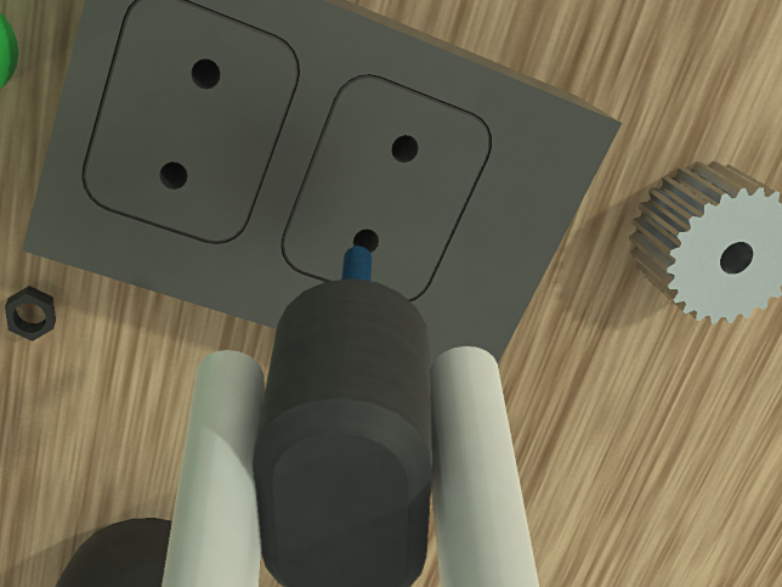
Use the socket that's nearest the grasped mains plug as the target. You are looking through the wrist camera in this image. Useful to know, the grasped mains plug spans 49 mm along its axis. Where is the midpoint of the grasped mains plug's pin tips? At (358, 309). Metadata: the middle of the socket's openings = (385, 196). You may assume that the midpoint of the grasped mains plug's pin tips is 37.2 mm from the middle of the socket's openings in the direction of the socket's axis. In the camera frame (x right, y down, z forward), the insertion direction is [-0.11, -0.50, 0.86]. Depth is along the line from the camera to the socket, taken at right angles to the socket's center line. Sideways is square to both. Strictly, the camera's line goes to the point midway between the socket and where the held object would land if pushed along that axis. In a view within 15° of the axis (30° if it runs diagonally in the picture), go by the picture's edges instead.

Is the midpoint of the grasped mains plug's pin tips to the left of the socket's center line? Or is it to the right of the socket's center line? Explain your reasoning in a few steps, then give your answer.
Leading end at (358, 309), socket at (385, 196)
Gap along the axis ≈ 37.2 mm
Pushed straight in, it lands at (328, 233)
Its miss has a component of 66.8 px to the left
Scale that way ≈ 5.26 px/mm
Offset = 66.8 / 5.26 = 12.7 mm
=> left

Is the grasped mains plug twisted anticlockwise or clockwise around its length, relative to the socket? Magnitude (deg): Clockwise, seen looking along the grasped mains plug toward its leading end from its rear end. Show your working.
Across its leading end, its midline runs from (345, 309) to (371, 309)
Matched to the socket, that would run from (346, 304) to (369, 313)
So it's rolled about 23° anticlockwise
=> anticlockwise, 23°

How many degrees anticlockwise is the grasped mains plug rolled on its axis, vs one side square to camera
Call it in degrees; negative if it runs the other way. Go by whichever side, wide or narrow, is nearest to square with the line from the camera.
+4

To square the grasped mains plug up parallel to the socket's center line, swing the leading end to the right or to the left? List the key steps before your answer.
Leading end at (358, 309)
30 mm back along its center line: (348, 428)
If it were straight, that would be at (391, 397)
The difference has a component of 53.6 px to the left
At about 7.35 px/mm, that's 53.6 / 7.35 = 7.3 mm
Its rear end leans asin(7.3 / 30) = 14° that way, so its leading end points to the right
=> left

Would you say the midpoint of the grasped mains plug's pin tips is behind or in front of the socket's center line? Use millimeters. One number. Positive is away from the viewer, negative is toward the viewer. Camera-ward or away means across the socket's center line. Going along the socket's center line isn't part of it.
+1.5

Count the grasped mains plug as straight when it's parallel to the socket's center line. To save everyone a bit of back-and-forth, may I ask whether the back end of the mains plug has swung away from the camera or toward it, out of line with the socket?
Away

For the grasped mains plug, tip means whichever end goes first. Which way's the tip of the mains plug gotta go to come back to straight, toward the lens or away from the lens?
Away
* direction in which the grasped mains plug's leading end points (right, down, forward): [0.08, -0.64, 0.76]
